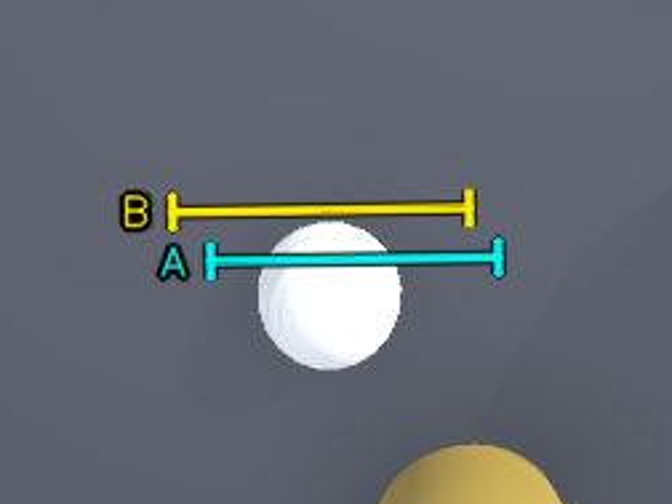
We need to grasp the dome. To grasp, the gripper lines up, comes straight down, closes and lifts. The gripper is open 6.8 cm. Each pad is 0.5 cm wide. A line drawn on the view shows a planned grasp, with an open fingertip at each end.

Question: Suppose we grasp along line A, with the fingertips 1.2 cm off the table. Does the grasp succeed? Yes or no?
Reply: No
